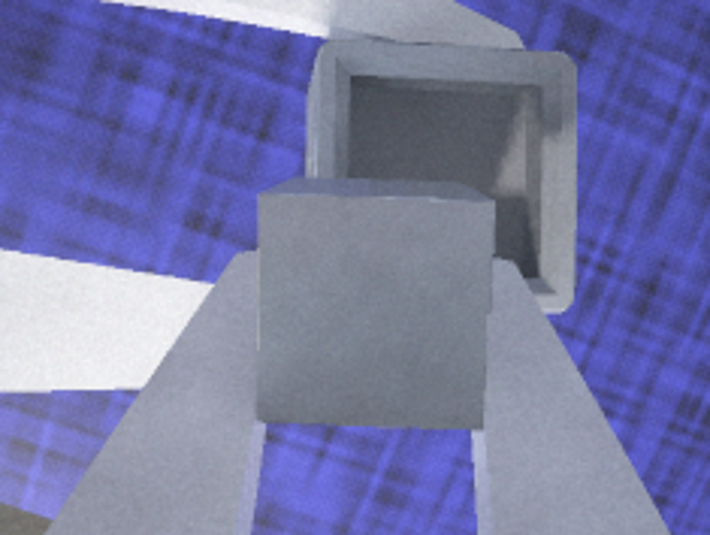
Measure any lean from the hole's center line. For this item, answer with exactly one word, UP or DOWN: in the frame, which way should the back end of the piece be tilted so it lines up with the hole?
UP
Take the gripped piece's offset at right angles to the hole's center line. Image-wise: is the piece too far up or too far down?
Too far down
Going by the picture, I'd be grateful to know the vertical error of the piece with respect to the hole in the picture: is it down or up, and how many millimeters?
Down, 10.8 mm
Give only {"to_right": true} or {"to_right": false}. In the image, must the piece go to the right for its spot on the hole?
{"to_right": true}
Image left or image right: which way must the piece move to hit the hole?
Image right
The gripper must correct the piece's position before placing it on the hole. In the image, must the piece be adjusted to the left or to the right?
To the right
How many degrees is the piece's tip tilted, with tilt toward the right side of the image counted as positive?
7°
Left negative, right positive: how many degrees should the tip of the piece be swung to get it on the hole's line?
-7°
